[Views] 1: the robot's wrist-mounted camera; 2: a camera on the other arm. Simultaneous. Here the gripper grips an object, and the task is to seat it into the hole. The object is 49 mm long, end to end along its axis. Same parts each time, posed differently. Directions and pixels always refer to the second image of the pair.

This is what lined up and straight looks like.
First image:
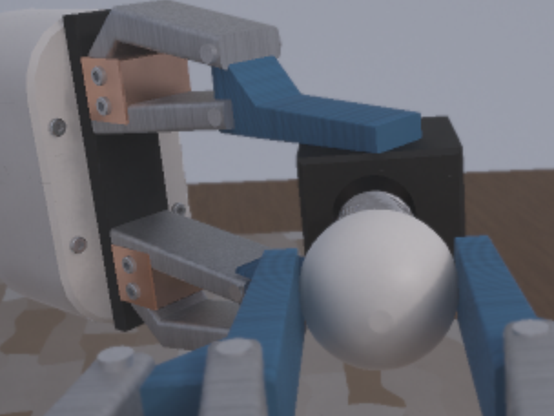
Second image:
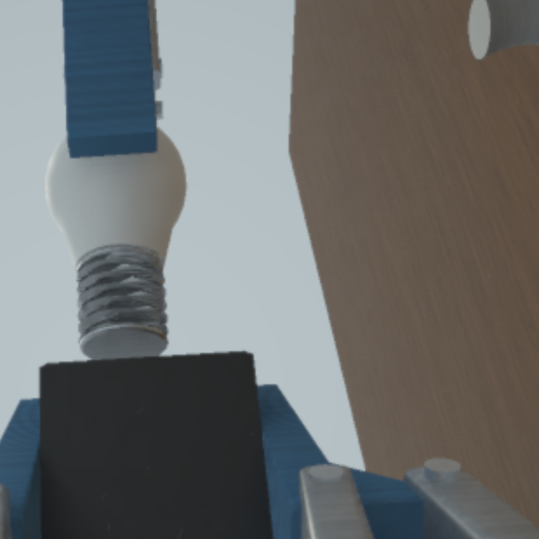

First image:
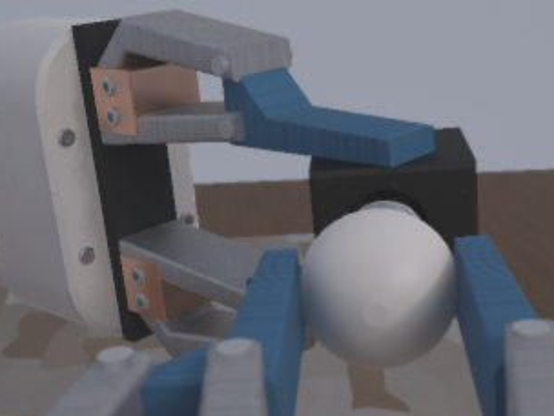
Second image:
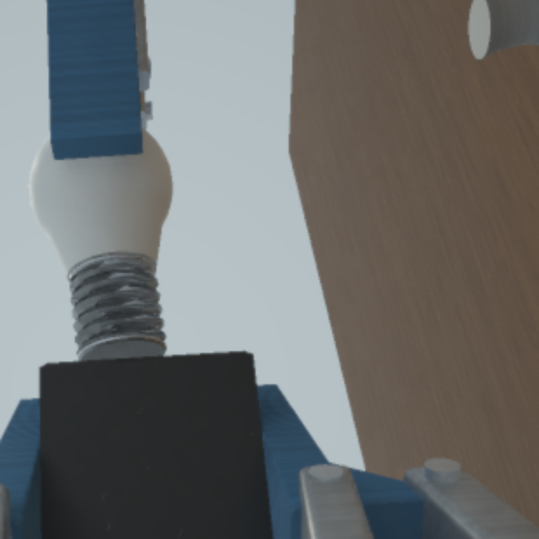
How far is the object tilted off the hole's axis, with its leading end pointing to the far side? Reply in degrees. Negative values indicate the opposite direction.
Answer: 3
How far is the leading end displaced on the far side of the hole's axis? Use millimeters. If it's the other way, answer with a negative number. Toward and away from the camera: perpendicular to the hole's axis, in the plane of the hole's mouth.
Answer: -0.4
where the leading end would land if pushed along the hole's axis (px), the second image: (124, 389)

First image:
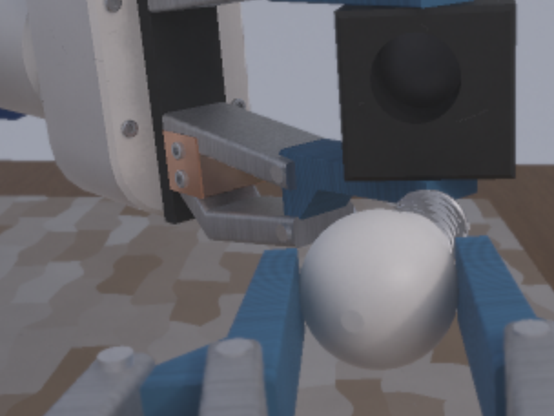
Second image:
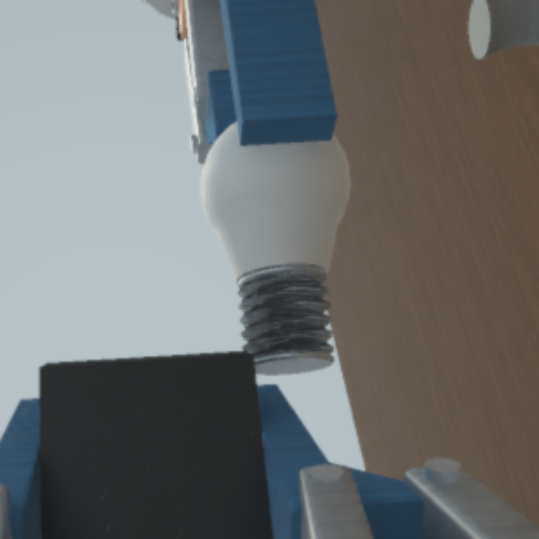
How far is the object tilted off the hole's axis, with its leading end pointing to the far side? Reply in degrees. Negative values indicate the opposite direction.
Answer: 11
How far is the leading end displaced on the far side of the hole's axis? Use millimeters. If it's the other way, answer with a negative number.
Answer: 4.6
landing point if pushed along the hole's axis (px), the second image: (291, 385)

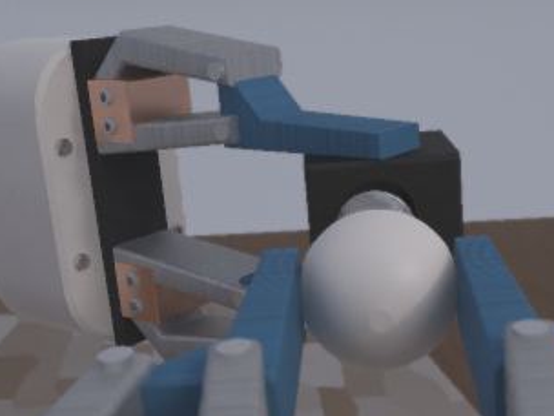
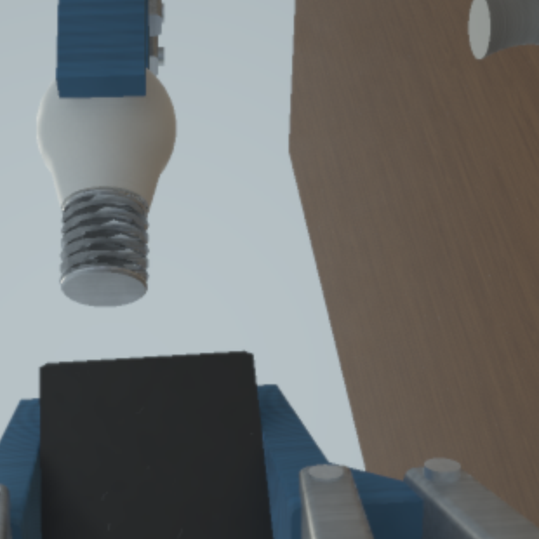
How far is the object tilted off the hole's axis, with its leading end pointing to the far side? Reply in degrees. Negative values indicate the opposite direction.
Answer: 3
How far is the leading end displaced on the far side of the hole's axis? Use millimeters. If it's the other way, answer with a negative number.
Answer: -1.5
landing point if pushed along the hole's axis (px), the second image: (108, 387)

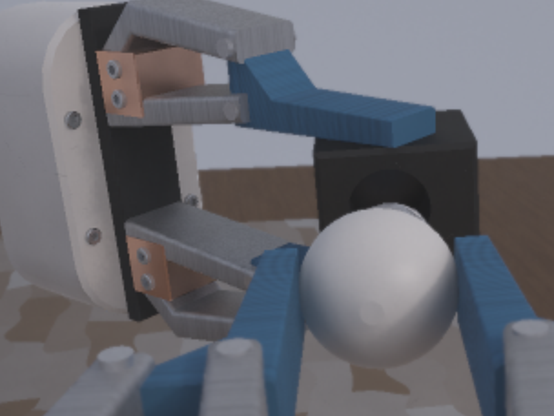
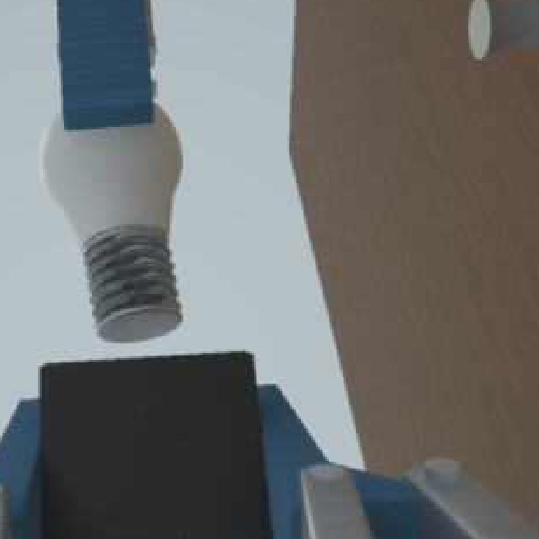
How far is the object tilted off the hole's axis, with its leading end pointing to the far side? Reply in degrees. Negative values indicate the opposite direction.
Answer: 6
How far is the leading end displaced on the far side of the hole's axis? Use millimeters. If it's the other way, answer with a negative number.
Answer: -0.1
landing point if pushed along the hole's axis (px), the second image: (143, 389)

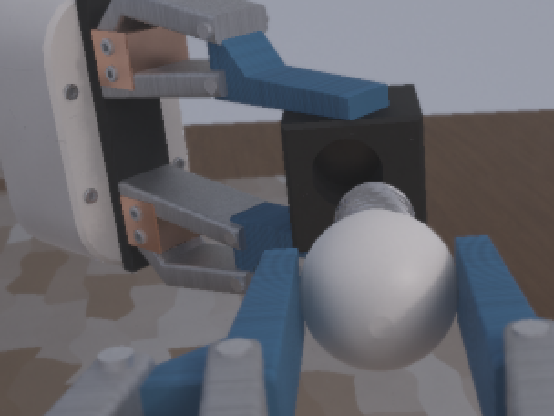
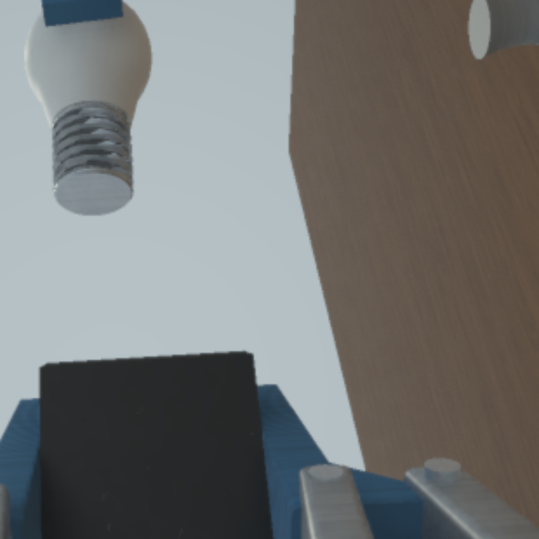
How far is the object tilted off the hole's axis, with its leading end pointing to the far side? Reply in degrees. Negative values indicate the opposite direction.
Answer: 0
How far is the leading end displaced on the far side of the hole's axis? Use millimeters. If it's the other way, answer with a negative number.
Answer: 6.3
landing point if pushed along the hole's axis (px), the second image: (102, 403)
